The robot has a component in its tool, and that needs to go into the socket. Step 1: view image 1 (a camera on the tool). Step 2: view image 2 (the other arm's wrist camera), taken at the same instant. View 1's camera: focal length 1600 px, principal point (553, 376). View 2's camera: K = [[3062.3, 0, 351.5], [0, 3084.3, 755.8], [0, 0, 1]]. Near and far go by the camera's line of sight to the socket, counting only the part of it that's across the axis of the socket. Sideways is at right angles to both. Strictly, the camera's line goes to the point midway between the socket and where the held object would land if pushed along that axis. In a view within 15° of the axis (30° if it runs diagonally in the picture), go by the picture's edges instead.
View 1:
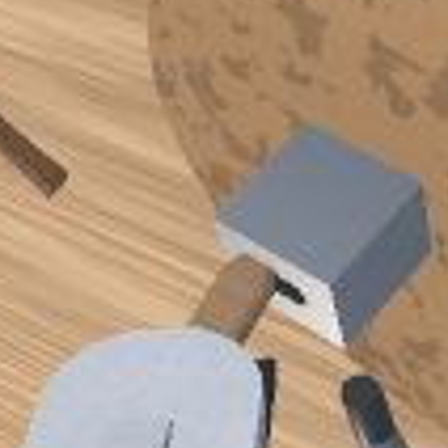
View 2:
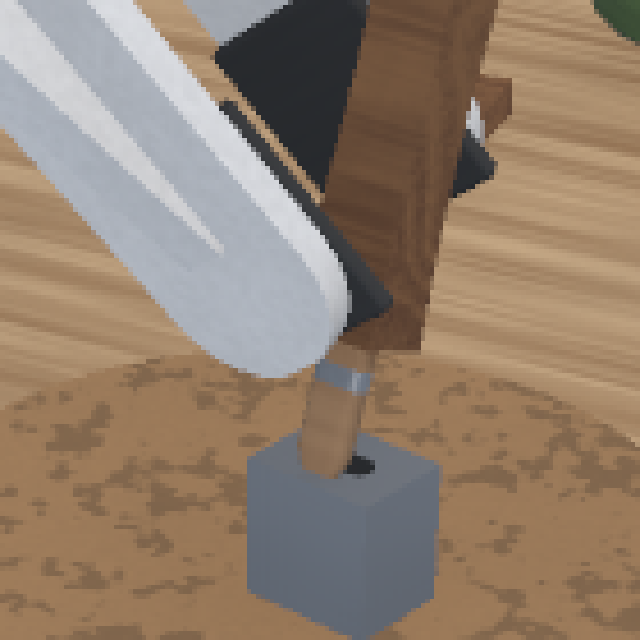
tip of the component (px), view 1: (260, 261)
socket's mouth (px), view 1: (279, 285)
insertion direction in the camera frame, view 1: [0.56, -0.71, 0.42]
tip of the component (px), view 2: (319, 472)
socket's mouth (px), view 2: (344, 460)
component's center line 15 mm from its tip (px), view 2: (382, 212)
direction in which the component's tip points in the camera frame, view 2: [-0.24, 0.93, 0.28]
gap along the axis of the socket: 0.6 mm
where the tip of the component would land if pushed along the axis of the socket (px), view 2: (319, 481)
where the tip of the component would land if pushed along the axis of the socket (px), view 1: (266, 254)
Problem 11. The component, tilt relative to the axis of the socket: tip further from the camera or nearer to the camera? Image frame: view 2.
nearer
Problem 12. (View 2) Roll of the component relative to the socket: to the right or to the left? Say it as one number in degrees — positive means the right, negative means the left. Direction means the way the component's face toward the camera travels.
-1
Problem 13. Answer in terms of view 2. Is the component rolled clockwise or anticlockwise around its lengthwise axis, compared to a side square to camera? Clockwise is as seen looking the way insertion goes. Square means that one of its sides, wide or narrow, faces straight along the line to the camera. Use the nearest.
clockwise
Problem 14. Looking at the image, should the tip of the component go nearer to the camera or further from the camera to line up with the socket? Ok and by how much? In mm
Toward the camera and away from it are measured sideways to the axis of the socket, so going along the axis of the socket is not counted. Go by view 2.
2.4 mm further
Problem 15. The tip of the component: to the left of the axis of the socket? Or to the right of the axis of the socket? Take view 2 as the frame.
left
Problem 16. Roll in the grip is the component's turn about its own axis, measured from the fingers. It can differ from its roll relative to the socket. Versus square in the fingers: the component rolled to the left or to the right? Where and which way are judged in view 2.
left
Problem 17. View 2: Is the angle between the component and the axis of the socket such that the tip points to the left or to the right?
left
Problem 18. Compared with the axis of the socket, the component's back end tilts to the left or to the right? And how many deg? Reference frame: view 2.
12° right
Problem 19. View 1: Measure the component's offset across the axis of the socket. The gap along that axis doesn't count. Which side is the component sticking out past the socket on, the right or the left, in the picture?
left
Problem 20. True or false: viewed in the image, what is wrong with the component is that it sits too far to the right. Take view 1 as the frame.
False
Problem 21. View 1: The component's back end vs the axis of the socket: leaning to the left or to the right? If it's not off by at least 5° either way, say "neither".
right
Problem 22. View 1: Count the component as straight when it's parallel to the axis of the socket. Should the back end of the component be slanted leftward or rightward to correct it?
It should be slanted leftward.
